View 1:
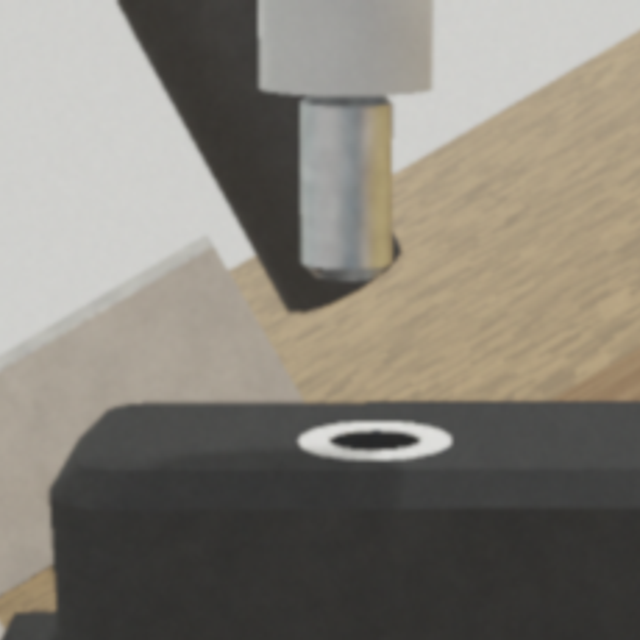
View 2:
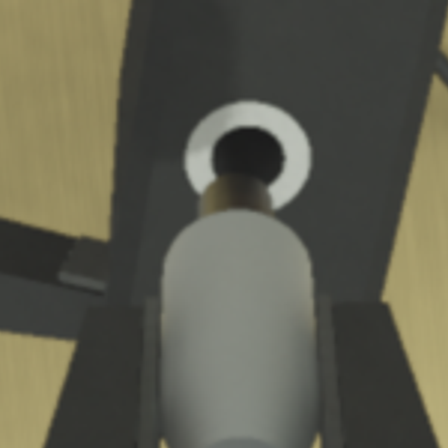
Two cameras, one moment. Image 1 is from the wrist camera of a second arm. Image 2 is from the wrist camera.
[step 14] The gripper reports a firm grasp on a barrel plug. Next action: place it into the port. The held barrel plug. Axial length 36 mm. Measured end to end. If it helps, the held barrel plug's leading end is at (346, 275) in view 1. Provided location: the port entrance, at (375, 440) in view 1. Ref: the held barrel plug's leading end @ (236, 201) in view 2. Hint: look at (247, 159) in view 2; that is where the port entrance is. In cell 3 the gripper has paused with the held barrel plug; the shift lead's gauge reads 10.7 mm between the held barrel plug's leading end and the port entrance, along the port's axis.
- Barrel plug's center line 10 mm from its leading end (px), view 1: (346, 105)
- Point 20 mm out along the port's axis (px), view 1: (372, 115)
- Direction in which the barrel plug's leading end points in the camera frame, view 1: [-0.01, 0.94, 0.35]
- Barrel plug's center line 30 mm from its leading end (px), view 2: (239, 428)
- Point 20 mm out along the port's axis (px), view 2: (254, 285)
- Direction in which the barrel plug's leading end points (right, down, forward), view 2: [-0.01, -0.54, 0.84]
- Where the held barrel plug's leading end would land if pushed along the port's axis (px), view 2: (233, 138)
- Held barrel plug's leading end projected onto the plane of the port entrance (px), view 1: (349, 446)
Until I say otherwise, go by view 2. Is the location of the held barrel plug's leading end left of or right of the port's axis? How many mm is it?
Left, 1.0 mm
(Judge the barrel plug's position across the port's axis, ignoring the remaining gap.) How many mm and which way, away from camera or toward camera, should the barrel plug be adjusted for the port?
1.9 mm away from the camera.
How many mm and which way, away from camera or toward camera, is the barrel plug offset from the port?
1.9 mm toward the camera.
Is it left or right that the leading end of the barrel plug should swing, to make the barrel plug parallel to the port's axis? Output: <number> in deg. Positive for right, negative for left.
-1
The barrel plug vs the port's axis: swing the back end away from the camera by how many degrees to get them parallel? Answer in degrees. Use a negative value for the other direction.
-1
